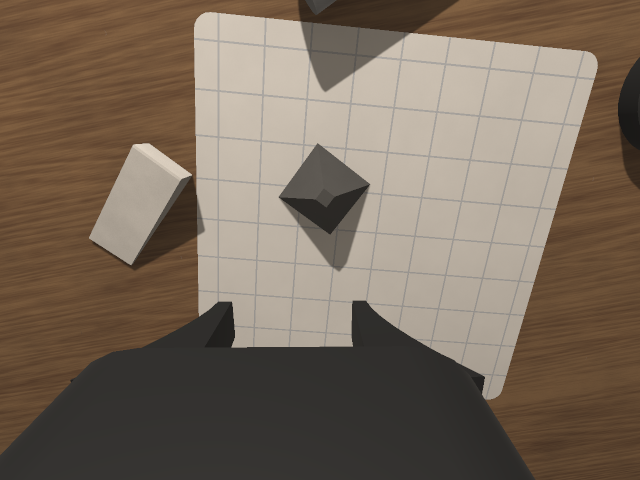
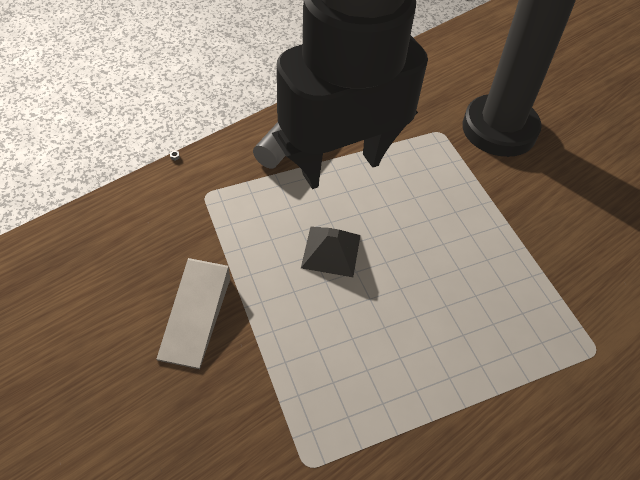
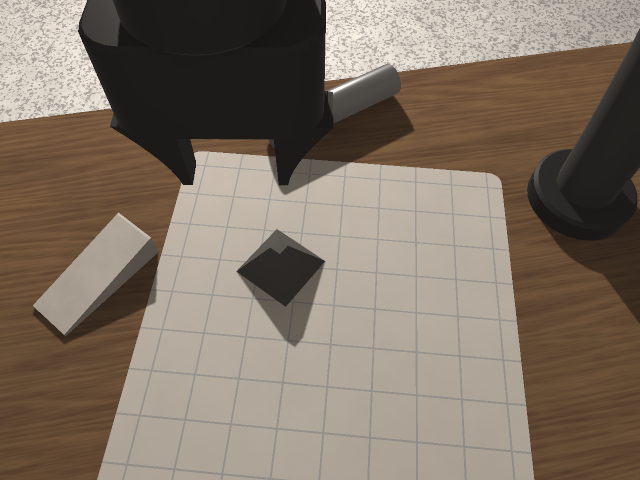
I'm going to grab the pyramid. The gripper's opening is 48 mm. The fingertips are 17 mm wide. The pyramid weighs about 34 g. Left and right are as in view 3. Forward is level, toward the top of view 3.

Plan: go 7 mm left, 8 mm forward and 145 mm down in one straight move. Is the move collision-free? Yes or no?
No
